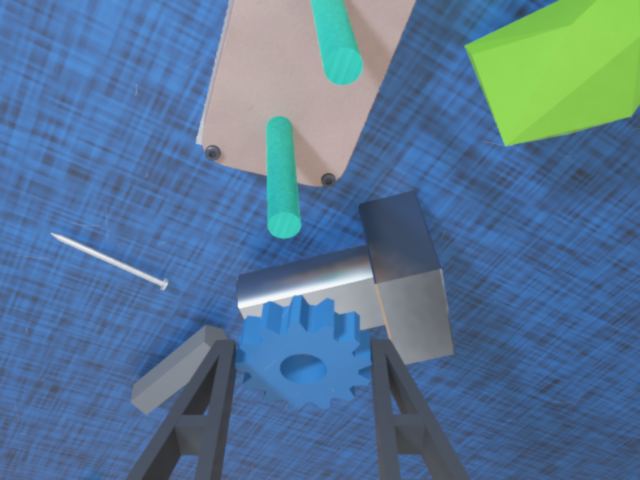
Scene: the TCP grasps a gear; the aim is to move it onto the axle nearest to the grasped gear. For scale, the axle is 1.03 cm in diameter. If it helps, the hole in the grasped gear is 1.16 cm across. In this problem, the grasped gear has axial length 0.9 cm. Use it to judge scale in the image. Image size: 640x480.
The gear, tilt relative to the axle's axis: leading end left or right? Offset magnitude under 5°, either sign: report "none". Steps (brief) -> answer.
Leading end at [305, 341]
10 mm back along its center line: [303, 372]
If it were straight, that would be at [308, 372]
The difference has a component of 4.9 px left
At about 4.11 px/mm, that's 4.9 / 4.11 = 1.2 mm
Its back end leans asin(1.2 / 10) = 7° that way, so its leading end points right
=> Right
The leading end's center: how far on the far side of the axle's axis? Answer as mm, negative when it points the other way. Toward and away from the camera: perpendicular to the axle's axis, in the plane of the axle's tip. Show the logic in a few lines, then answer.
Leading end at [305, 341], axle at [284, 225]
Gap along the axis ≈ 45.5 mm
Pushed straight on, it lands at [297, 230]
Its miss has a component of 5.8 px farther from the camera
Scale that way ≈ 2.51 px/mm
Offset = 5.8 / 2.51 = 2.3 mm
=> 2.3
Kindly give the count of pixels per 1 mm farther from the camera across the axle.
2.5
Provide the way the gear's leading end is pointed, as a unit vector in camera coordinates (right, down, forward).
[0.04, -0.64, 0.77]
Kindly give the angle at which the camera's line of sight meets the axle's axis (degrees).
38
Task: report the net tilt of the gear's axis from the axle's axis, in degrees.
7
